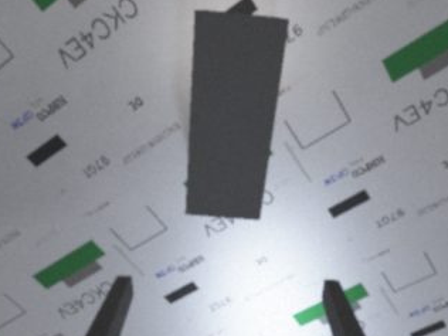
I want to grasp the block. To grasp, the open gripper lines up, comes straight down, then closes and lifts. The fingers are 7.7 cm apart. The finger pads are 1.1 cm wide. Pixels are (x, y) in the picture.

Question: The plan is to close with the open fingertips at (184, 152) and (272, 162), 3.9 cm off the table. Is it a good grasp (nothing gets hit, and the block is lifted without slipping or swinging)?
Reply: Yes
